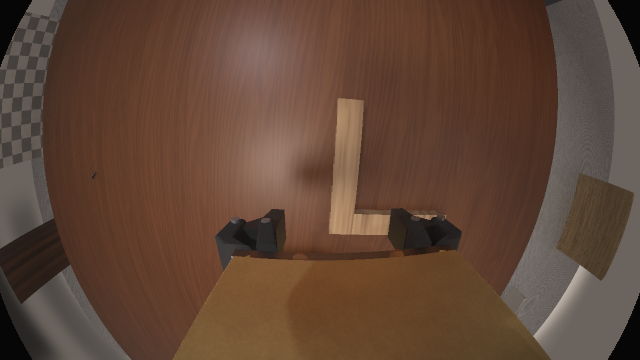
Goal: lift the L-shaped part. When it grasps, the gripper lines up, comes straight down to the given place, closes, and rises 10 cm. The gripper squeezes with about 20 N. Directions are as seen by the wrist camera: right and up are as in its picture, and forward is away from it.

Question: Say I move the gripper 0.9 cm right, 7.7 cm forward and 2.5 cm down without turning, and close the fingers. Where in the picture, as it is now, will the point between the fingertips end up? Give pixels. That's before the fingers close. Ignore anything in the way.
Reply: [340, 233]

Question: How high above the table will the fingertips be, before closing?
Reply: 0.5 cm

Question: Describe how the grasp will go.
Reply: A finger hits the L-shaped part on the way in.

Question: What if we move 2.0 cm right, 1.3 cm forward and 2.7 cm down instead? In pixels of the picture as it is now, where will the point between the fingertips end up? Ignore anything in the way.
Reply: [366, 259]

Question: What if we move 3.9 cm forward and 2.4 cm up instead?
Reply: [334, 181]

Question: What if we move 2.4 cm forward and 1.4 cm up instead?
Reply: [335, 197]

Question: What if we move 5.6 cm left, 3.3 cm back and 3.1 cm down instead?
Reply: [224, 297]
